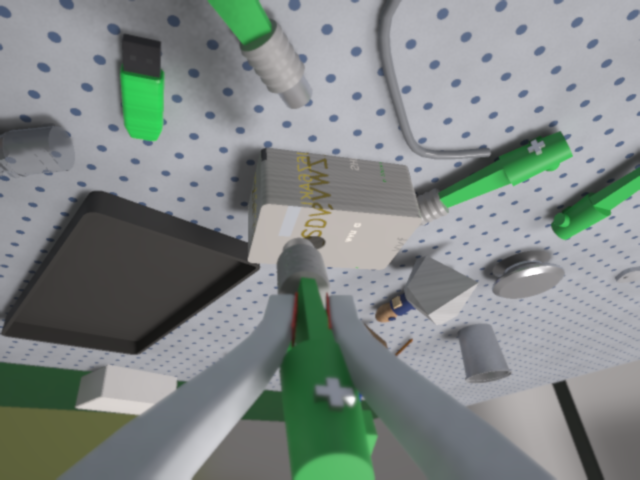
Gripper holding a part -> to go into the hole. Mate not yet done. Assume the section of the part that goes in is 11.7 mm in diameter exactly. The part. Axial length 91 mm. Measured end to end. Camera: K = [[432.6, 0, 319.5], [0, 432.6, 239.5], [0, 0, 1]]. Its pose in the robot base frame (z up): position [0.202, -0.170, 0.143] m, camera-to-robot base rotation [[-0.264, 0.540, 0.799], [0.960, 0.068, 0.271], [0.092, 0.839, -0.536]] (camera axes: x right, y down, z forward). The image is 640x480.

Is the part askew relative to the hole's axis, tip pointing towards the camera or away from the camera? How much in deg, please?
34 degrees away
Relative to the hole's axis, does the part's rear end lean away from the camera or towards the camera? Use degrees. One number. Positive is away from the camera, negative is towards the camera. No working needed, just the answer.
-34
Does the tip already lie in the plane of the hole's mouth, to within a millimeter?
No
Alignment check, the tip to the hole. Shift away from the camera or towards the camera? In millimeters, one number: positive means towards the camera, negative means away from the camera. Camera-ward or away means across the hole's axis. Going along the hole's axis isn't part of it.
-45.0
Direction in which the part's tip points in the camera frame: [-0.11, -0.39, 0.91]
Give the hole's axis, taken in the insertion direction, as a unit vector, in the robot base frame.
[0.00, 0.00, -1.00]
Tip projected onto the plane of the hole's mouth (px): (293, 184)
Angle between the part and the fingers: 12 degrees
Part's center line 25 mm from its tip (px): (303, 286)
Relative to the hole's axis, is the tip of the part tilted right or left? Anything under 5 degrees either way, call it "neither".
neither
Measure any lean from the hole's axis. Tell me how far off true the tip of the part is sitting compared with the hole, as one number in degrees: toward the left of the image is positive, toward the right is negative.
3°
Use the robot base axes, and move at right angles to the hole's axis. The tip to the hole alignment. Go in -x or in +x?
+x
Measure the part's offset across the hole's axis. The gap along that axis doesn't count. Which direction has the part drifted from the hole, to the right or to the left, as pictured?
It has drifted to the left.
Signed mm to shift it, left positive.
-5.8 mm
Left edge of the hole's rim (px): (298, 244)
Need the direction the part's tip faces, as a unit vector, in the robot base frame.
[0.55, 0.12, -0.83]
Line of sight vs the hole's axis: 58 degrees
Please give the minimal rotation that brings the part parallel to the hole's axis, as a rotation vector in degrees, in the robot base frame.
[-7, 33, 0]
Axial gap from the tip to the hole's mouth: 31.2 mm
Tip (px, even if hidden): (298, 252)
